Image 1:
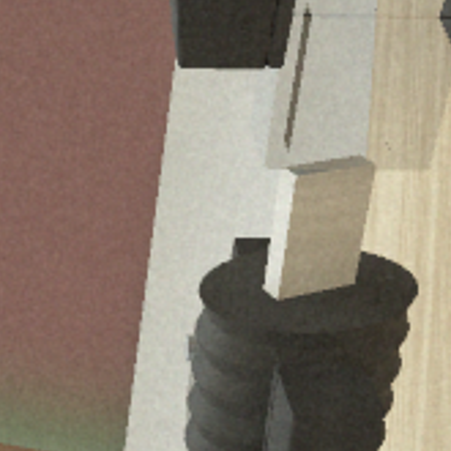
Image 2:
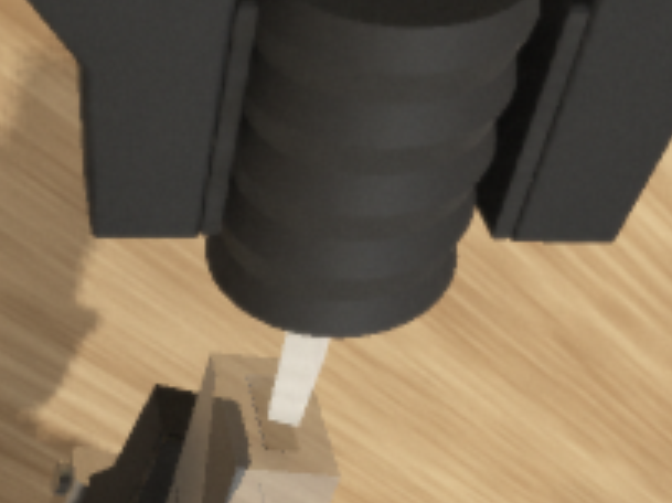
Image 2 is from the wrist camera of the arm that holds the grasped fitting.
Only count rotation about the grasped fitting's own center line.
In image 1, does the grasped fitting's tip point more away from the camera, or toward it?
toward
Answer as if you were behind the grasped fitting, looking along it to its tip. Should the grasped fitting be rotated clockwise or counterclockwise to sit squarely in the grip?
counterclockwise
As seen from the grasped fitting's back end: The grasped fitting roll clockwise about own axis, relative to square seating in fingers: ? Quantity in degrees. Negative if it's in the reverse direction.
23
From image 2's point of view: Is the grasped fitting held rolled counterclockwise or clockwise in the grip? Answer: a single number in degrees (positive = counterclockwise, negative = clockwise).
-23
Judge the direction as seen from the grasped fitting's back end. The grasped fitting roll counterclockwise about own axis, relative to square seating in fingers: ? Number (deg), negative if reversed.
-23
